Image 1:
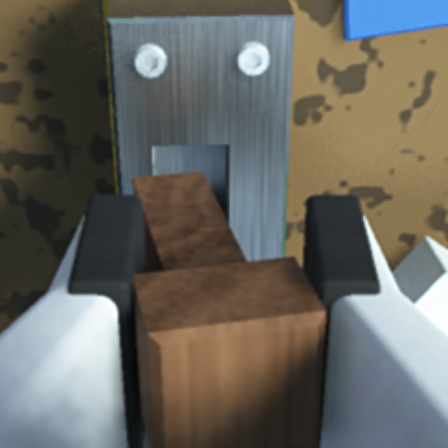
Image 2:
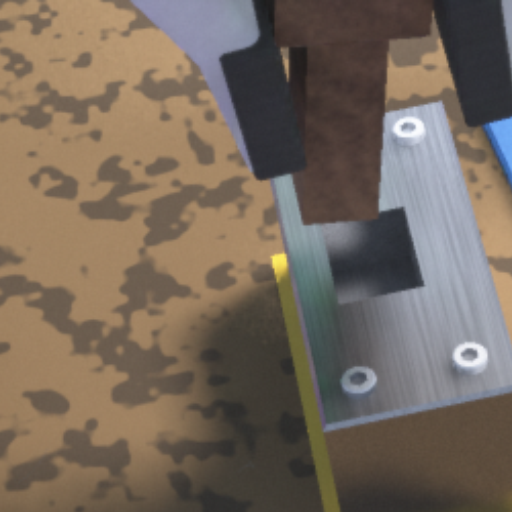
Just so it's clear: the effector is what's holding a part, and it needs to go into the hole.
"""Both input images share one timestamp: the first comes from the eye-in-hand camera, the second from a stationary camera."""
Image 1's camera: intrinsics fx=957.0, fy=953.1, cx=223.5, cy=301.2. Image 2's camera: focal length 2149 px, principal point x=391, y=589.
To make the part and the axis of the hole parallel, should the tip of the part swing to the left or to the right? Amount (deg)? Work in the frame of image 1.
right, 10°
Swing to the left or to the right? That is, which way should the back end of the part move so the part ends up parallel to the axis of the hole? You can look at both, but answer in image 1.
left
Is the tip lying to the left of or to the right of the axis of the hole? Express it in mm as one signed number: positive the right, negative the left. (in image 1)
-3.3
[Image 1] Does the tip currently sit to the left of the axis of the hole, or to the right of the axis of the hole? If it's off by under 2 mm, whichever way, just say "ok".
left
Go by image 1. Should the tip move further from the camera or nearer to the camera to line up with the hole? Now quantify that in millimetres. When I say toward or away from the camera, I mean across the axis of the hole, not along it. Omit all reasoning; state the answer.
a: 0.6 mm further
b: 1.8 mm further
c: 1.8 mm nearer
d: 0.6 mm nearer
b
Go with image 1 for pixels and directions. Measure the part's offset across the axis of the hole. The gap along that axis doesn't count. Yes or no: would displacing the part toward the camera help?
No
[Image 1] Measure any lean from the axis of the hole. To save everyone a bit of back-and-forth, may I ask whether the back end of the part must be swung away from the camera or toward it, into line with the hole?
Away
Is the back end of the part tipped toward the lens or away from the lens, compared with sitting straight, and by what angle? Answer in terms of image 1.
Toward the lens, 2°
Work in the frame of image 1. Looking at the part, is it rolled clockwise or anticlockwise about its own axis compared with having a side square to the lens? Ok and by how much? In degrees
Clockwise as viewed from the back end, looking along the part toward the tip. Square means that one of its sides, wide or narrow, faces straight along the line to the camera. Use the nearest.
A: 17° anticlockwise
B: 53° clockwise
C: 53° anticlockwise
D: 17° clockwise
D
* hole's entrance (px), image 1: x=192, y=190
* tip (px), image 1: x=169, y=216
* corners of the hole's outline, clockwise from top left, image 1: x=152, y=146, x=229, y=144, x=229, y=231, x=156, y=233
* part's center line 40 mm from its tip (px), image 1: x=237, y=393
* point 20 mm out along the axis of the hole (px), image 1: x=196, y=261
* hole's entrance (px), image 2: x=371, y=254
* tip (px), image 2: x=332, y=187
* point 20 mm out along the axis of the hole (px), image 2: x=352, y=140
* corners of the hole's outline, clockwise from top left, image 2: x=320, y=224, x=403, y=206, x=424, y=286, x=338, y=304
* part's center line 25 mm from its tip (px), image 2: x=338, y=21
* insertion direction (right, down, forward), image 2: [0.11, 0.56, 0.82]
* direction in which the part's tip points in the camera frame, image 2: [-0.05, 0.61, 0.79]
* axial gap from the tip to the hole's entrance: 11.2 mm
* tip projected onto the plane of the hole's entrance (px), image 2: x=343, y=250
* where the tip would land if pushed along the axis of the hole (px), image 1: x=168, y=179
